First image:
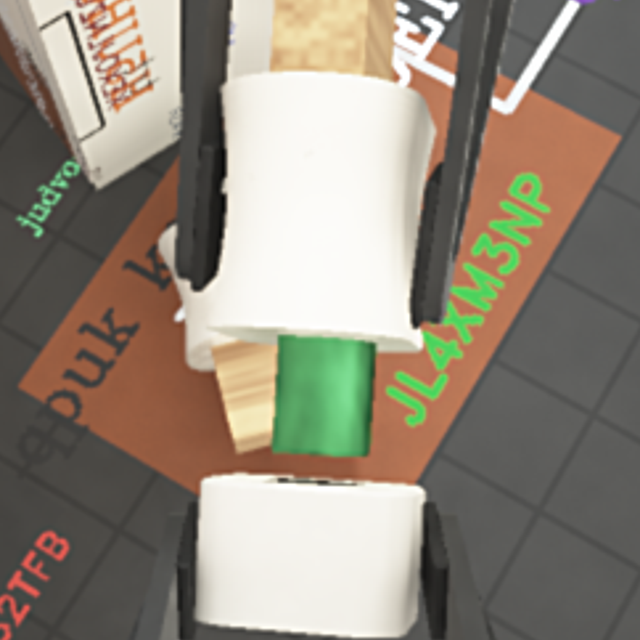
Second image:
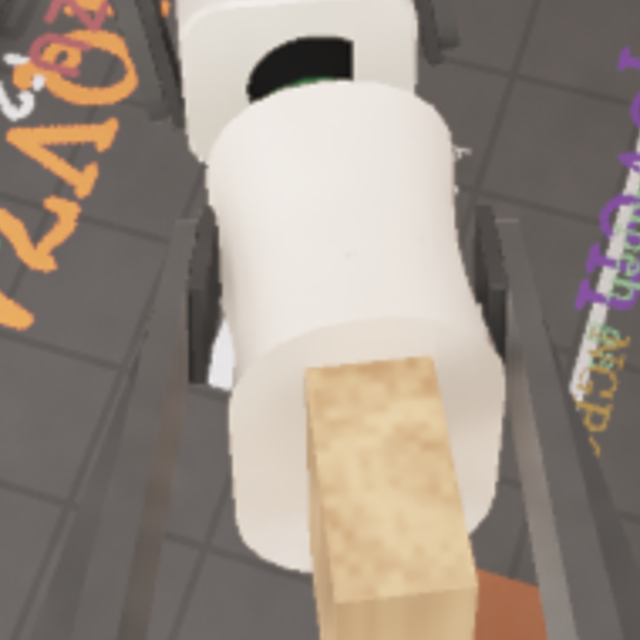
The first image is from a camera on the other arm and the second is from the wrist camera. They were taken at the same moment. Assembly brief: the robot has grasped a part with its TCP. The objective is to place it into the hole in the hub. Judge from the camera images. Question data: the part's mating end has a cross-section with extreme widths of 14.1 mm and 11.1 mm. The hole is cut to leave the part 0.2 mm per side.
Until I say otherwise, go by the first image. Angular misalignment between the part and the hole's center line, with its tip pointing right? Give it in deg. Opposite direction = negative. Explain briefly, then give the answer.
Tip at (312, 453)
50 mm back along its center line: (337, 44)
If it were straight, that would be at (337, 44)
The difference has a component of 0.0 px left
At about 8.15 px/mm, that's 0.0 / 8.15 = 0.0 mm
Its tail end leans asin(0.0 / 50) = 0° that way
So: 0
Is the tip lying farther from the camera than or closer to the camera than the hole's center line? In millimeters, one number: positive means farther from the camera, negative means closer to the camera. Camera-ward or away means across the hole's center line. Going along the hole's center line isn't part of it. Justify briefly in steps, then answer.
The first image: tip at (312, 453), hole at (305, 481)
The second image: tip at (316, 123), hole at (314, 85)
Let g be the gap along the axis, d the offset away from the first image's camera, and s the offset to the right in the first image
s ≈ 0.6 mm
In the first image it looks 3.5 mm out along the axis: 1.0 g + 0.04 d = 3.5
In the second image it looks 4.0 mm out along the axis: 0.7 g + 0.71 d + 0.05 s = 4.0
Solving: g = 3.4 mm, d = 2.2 mm
So: 2.2
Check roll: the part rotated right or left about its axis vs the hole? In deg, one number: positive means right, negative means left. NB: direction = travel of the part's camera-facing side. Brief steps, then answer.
Across its tip, its midline runs from (270, 451) to (355, 456)
Matched to the hole, that would run from (270, 451) to (355, 456)
So it's rolled about 0°
So: 0
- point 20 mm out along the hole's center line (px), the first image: (315, 315)
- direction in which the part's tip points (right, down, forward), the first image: [-0.06, 1.00, -0.02]
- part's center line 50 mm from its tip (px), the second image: (380, 538)
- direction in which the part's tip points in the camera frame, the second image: [-0.14, -0.68, 0.72]
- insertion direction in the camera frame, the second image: [-0.14, -0.68, 0.72]
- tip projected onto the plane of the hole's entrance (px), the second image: (312, 101)
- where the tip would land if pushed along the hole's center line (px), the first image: (310, 481)
